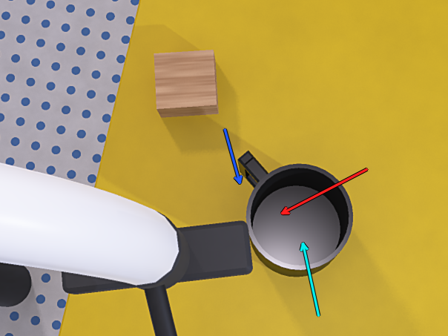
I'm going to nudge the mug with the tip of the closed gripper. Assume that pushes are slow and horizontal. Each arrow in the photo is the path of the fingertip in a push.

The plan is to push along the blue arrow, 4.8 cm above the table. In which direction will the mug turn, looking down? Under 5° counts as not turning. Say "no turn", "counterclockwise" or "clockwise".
counterclockwise
